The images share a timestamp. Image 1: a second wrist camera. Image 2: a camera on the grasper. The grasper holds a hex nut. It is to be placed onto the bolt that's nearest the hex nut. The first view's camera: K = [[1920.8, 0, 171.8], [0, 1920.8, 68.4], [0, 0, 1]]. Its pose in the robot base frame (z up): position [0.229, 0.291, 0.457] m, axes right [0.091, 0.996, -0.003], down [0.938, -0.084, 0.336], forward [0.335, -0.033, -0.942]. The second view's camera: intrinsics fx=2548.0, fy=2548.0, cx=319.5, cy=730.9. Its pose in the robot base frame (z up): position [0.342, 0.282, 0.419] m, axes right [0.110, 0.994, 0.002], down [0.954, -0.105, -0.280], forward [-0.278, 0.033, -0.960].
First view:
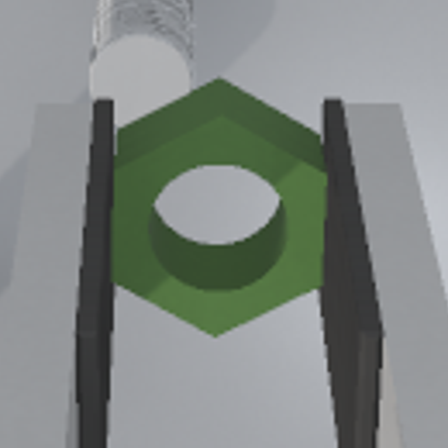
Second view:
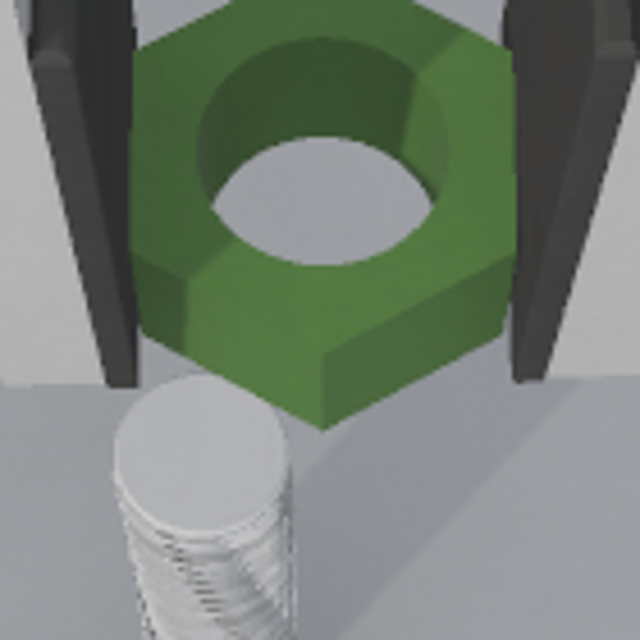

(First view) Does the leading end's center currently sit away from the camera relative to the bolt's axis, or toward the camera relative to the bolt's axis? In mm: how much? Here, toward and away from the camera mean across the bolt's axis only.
toward, 0.1 mm
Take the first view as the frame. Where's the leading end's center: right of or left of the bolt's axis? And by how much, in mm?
right, 6.4 mm
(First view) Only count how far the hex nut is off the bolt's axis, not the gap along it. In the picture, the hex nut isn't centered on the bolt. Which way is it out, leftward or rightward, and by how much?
Rightward, 6.4 mm
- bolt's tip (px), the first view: [141, 83]
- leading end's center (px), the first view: [216, 184]
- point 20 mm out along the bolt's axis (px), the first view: [137, 167]
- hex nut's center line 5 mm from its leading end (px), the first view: [217, 210]
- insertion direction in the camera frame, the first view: [0.00, -0.34, 0.94]
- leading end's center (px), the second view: [322, 242]
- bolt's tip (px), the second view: [201, 452]
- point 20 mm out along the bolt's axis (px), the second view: [183, 286]
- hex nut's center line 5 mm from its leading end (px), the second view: [322, 189]
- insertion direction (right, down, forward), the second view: [0.00, 0.28, 0.96]
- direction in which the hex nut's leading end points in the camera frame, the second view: [0.00, 0.27, 0.96]
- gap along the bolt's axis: 23.8 mm
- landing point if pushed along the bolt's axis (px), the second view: [321, 447]
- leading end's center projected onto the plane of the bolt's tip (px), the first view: [211, 82]
